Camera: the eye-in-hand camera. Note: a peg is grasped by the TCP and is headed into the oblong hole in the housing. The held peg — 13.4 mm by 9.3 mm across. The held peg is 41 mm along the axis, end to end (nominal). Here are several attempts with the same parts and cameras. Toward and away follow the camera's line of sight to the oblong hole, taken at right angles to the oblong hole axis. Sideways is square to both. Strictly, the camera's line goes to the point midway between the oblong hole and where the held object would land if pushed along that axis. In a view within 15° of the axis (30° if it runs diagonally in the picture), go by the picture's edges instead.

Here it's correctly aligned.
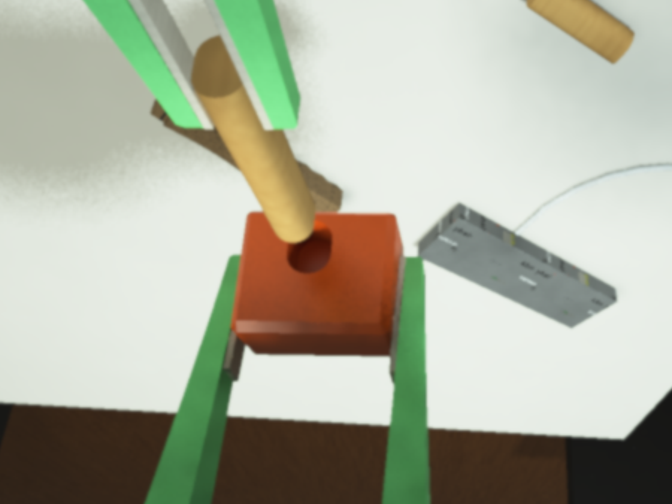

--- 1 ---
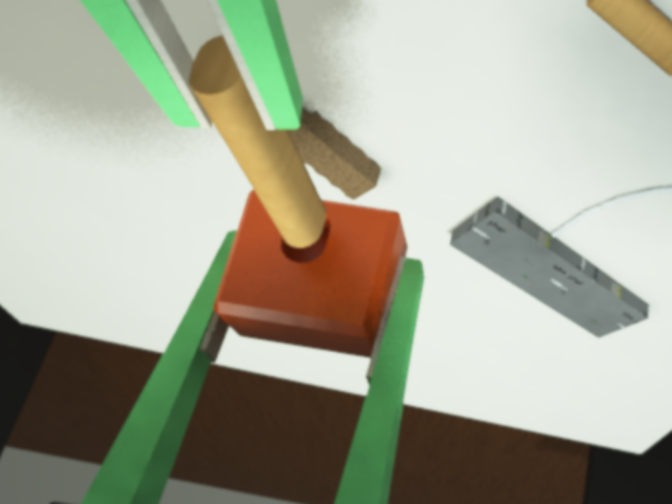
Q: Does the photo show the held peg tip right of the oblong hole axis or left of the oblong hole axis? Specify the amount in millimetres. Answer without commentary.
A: Right, 1.1 mm
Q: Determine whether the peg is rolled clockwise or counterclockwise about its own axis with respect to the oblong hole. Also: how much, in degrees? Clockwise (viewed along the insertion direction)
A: Counterclockwise, 1°
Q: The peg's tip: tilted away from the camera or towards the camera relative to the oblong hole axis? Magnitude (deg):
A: Towards, 6°
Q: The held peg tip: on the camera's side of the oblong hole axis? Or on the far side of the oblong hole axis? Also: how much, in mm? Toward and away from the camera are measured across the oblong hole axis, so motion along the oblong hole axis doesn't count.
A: Camera's side, 1.7 mm
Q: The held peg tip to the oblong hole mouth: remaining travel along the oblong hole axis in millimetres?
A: 6.4 mm

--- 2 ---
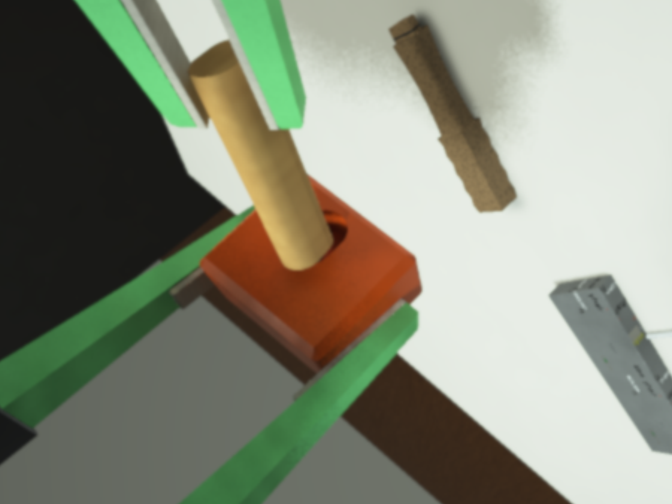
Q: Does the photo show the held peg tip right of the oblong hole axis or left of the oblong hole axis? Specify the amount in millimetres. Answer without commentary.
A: Left, 3.4 mm
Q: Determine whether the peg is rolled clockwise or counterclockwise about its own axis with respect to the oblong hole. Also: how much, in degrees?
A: Counterclockwise, 14°
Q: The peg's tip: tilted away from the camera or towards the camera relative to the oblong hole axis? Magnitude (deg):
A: Towards, 18°
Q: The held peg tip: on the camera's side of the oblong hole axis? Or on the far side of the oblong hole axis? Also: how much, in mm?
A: Camera's side, 3.8 mm
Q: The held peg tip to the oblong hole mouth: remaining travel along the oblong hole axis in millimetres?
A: 2.1 mm
